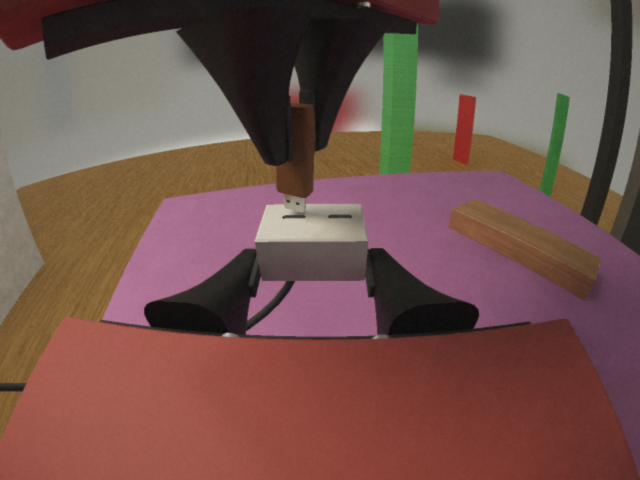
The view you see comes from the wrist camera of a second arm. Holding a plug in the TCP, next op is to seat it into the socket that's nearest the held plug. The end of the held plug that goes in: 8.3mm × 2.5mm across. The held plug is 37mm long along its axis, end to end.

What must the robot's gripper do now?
Swing the plug's rear end 2.8° left, pivoting on its tip. Twist it 23.2° counterclockwise, as seen from its rear end. Shift the plug 2 mm closer to the camera. Then guide it straight in.
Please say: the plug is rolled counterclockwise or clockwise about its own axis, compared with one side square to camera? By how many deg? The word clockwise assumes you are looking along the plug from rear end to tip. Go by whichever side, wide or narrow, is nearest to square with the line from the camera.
28.4° clockwise
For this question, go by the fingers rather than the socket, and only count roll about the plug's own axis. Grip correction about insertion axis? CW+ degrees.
+18.1°
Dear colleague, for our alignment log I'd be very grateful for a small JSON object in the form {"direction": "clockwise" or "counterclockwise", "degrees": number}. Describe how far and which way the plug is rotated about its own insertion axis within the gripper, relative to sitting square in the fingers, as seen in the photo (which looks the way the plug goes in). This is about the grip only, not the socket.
{"direction": "counterclockwise", "degrees": 18.1}
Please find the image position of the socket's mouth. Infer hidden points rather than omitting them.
[293, 217]
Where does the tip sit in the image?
[294, 209]
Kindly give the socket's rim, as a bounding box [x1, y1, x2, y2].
[281, 214, 306, 219]
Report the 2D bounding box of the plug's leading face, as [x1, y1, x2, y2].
[284, 205, 305, 212]
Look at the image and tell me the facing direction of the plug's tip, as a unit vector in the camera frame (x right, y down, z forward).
[-0.04, 0.79, 0.61]
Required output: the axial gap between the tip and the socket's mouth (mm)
2
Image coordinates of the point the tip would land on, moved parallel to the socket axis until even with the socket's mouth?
[295, 214]
